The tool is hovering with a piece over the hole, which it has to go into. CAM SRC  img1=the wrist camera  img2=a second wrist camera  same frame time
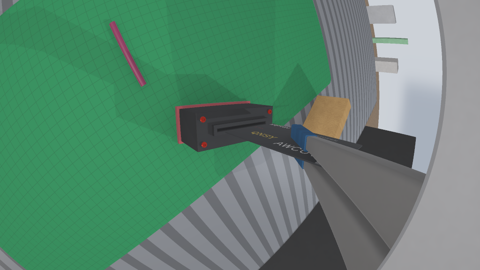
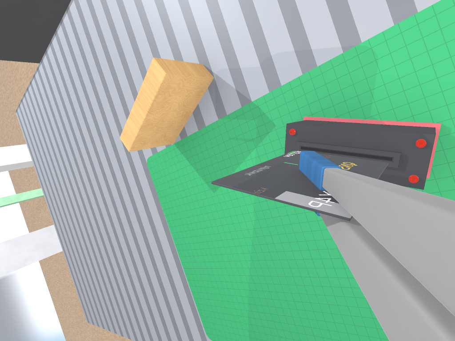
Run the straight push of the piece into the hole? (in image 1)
Yes. It's lined up and straight, so slide it straight in.
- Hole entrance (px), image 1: (244, 125)
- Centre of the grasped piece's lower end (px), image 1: (251, 127)
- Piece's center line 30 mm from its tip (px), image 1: (278, 134)
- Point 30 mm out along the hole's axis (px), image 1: (268, 132)
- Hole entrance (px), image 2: (341, 153)
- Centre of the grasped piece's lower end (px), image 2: (337, 156)
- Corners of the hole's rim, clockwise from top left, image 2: (301, 146), (391, 158), (391, 161), (300, 149)
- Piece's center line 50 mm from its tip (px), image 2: (306, 175)
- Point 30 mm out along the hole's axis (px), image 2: (327, 162)
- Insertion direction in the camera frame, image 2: [0.61, -0.21, 0.76]
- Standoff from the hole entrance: 0.98 cm
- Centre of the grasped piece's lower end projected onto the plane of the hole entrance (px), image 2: (341, 153)
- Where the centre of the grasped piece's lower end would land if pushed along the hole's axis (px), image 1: (244, 125)
